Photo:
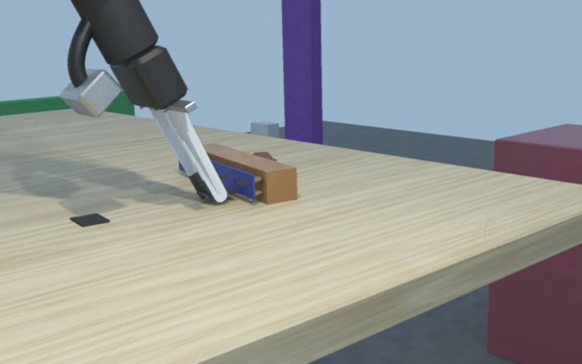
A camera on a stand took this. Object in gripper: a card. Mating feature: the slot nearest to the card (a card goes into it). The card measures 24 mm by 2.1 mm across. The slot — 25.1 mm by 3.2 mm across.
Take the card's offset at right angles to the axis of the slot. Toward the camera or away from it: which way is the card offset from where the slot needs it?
Away

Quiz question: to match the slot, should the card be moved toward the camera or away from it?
Toward it

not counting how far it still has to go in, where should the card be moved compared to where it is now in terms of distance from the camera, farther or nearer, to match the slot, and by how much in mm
nearer, 13 mm

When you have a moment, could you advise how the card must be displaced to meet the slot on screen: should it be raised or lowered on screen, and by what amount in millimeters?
Raised, 5 mm

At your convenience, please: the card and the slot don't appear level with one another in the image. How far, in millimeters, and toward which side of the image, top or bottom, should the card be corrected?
Toward the top, 5 mm
